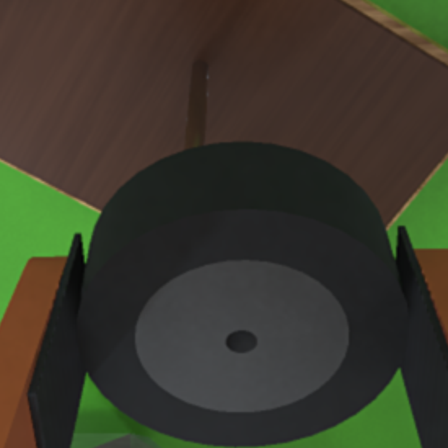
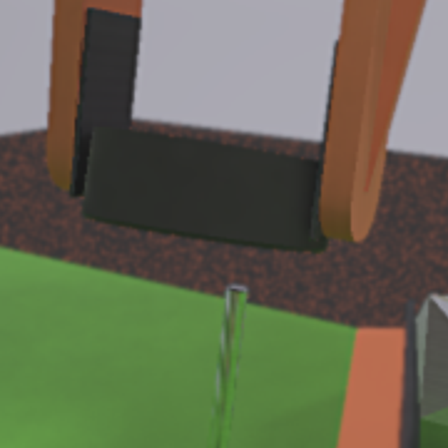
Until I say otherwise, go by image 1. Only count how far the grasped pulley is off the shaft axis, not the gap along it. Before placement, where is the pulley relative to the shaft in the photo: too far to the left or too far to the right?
It's too far to the right.
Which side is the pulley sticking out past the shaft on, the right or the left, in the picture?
right
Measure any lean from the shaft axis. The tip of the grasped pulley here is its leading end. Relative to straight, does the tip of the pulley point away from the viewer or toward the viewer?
toward
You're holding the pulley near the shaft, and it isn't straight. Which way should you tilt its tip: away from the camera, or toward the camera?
away
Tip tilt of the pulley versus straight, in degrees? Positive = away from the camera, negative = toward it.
-7°
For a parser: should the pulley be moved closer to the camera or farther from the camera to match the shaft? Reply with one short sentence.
It should be moved closer to the camera.
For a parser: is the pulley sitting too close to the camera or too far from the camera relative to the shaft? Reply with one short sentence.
It is too far from the camera.
